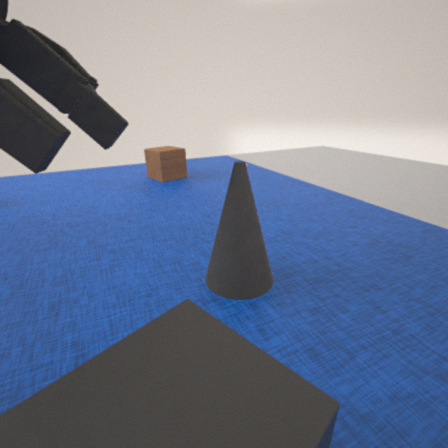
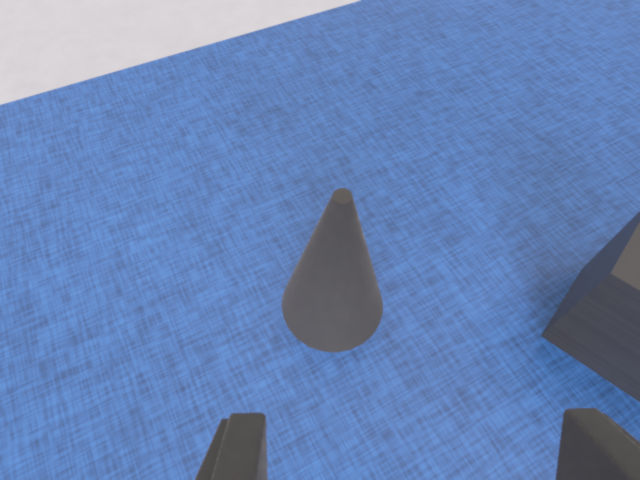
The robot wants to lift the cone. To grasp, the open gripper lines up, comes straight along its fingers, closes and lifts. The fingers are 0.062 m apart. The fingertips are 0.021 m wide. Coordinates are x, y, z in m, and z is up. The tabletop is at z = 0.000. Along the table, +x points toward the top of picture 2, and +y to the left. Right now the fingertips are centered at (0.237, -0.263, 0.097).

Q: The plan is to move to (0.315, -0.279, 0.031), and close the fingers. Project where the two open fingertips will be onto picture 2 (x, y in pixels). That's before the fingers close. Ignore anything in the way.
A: (327, 281) and (473, 280)

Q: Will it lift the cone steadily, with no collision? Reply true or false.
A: false

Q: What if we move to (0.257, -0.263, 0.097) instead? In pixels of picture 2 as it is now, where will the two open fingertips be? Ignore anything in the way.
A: (272, 367) and (532, 364)

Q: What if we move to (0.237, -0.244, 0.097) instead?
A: (176, 462) and (468, 457)

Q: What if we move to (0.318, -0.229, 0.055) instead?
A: (199, 244) and (361, 243)

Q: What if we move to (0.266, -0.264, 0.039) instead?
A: (288, 393) and (463, 391)
